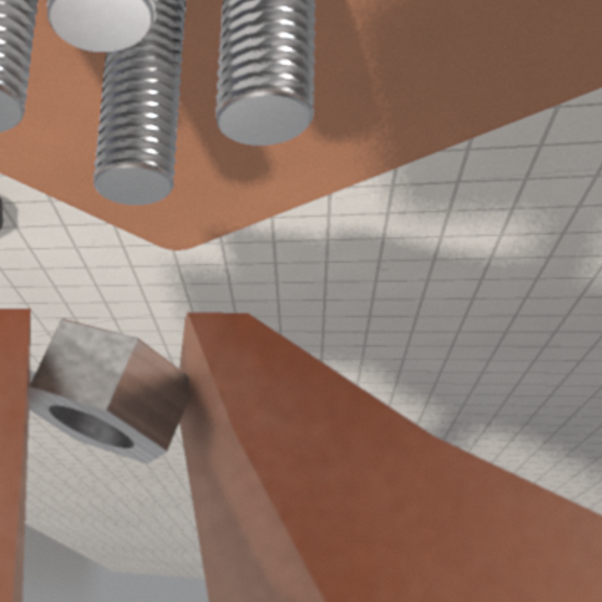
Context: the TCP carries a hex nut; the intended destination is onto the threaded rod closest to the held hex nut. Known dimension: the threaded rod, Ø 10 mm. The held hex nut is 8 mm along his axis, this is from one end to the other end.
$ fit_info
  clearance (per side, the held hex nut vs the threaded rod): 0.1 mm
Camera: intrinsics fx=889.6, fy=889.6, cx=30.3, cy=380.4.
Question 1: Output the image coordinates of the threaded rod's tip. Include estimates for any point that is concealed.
[132, 187]

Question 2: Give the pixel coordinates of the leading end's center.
[120, 359]

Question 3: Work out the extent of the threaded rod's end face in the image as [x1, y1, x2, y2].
[93, 166, 172, 206]

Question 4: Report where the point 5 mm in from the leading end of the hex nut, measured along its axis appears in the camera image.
[103, 399]

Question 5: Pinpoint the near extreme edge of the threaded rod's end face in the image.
[134, 166]

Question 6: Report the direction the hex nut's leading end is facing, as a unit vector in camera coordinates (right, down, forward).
[0.41, -0.87, 0.25]

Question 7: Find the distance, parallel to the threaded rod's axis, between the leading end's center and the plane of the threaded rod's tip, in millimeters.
23 mm

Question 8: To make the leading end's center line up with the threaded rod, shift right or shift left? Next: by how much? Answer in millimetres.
0 mm

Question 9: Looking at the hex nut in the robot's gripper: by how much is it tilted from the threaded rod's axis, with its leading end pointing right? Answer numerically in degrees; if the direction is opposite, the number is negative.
18.4

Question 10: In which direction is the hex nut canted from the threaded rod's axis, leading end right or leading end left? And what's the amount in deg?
18.4° right

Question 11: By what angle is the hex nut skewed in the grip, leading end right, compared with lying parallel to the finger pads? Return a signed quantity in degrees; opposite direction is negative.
23.1

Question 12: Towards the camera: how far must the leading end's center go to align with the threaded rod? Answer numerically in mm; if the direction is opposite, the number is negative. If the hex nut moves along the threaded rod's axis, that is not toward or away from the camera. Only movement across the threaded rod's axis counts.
-2

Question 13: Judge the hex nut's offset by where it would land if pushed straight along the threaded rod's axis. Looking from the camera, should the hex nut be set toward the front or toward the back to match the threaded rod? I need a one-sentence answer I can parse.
It should be set toward the back.

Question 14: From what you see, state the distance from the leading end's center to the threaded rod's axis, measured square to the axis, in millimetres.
2
